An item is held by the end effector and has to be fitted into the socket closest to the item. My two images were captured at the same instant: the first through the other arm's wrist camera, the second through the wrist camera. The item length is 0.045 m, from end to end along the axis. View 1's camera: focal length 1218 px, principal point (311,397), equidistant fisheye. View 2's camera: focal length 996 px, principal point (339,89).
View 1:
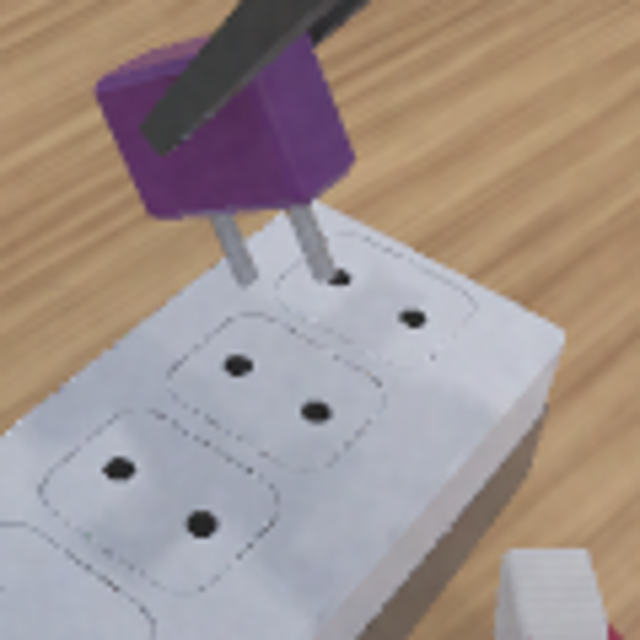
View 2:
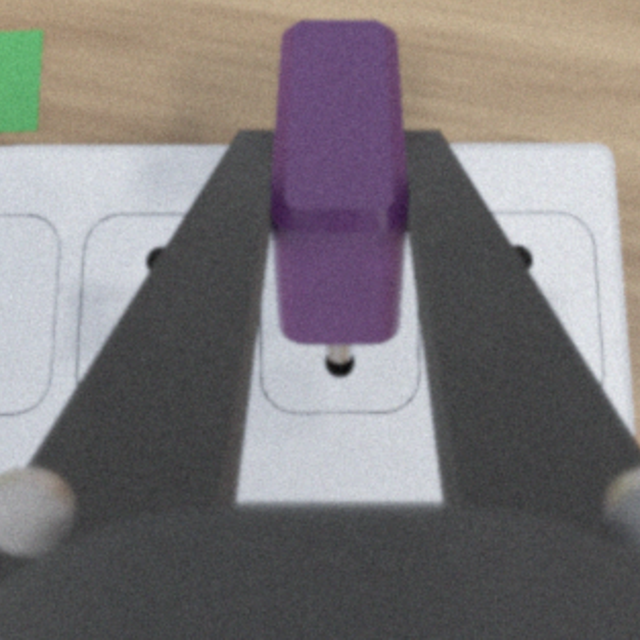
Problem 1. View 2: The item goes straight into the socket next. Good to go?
Not yet. Swing the item's tail end 32° down in the image, pivoting on its leading end. Then push it straight in.
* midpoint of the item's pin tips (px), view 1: (286,280)
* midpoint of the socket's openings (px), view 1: (276,388)
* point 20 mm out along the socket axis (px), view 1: (284,312)
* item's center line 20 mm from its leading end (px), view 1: (244,179)
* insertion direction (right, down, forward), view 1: [-0.09, 0.68, 0.73]
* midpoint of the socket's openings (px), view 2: (339,310)
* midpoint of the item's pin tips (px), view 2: (339,301)
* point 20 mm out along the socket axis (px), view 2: (339,305)
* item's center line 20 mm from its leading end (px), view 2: (339,223)
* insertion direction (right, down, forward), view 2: [0.00, 0.26, 0.97]
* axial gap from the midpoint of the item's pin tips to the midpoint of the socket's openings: 27.4 mm
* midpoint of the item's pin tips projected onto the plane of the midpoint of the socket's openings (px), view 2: (339,309)
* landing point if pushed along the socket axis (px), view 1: (275,387)
